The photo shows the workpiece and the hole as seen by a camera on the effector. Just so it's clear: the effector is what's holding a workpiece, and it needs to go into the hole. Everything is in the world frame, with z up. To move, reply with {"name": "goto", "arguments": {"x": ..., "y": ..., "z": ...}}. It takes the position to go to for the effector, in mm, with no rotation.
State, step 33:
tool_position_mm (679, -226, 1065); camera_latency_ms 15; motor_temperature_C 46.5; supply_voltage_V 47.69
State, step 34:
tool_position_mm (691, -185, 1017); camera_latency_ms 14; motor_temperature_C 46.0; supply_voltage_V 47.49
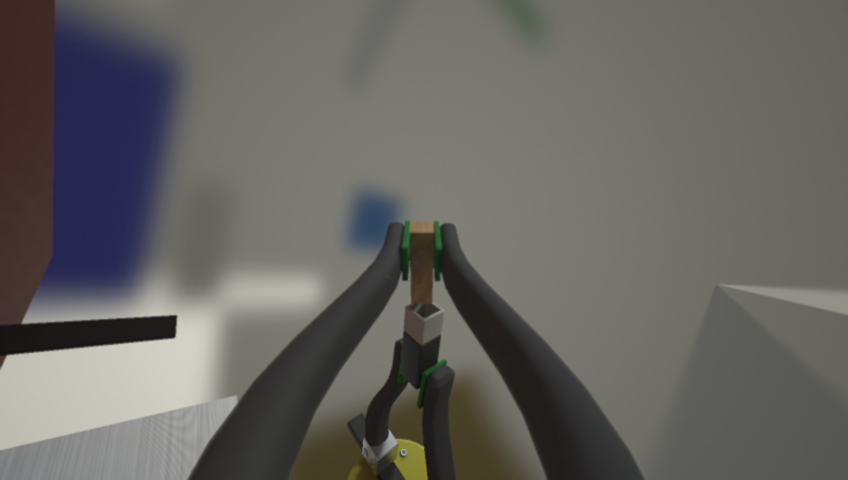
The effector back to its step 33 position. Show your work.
Now at (691, -185, 1017)
Move by (-12, -41, 48)
x: 691 - 12 = 679
y: -185 - 41 = -226
z: 1017 + 48 = 1065
Final answer: {"name": "goto", "arguments": {"x": 679, "y": -226, "z": 1065}}
